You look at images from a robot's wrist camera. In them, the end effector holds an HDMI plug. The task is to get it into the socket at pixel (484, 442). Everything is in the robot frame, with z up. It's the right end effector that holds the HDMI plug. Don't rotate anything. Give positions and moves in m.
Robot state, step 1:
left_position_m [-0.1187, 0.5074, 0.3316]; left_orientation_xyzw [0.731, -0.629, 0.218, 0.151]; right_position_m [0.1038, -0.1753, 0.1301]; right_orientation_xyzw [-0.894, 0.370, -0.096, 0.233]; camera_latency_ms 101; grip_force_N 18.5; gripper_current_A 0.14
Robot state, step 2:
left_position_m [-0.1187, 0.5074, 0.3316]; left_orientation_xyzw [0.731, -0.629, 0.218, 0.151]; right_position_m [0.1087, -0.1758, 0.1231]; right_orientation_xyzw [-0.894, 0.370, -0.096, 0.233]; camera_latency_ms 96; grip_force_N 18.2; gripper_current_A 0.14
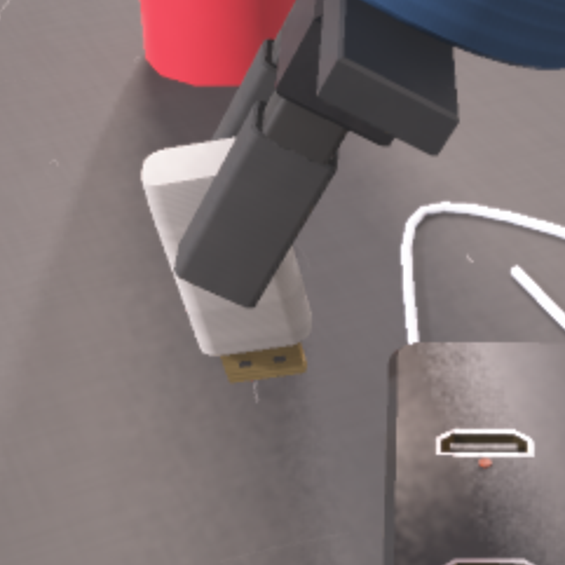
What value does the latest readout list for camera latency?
96 ms

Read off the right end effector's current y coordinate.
-0.1758

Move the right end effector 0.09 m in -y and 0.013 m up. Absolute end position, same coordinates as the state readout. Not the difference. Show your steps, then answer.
Now at [0.1087, -0.1758, 0.1231]
Move by [0.0000, -0.0900, 0.0130]
x: 0.1087 + 0.0000 = 0.1087
y: -0.1758 - 0.0900 = -0.2658
z: 0.1231 + 0.0130 = 0.1361
Answer: [0.1087, -0.2658, 0.1361]
